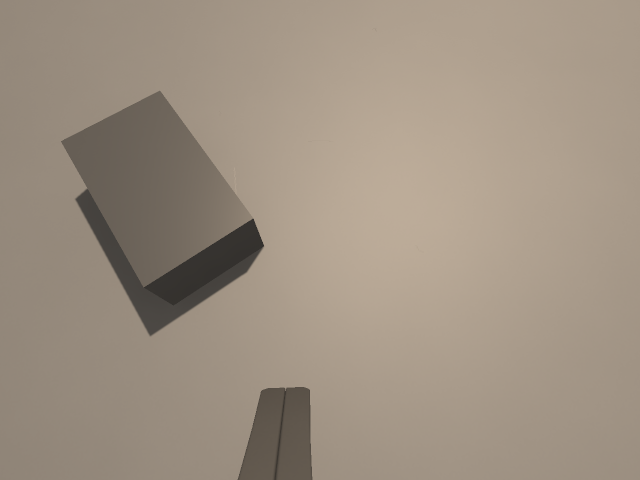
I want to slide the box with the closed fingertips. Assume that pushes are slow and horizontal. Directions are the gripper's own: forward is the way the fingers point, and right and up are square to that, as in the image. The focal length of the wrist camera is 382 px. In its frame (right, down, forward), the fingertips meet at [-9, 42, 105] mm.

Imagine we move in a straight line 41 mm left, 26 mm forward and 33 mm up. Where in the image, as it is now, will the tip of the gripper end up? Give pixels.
[157, 254]

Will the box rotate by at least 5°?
Yes

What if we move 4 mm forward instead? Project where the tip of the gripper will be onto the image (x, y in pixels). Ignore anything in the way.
[287, 384]

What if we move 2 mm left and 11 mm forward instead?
[283, 369]

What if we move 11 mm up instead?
[283, 356]
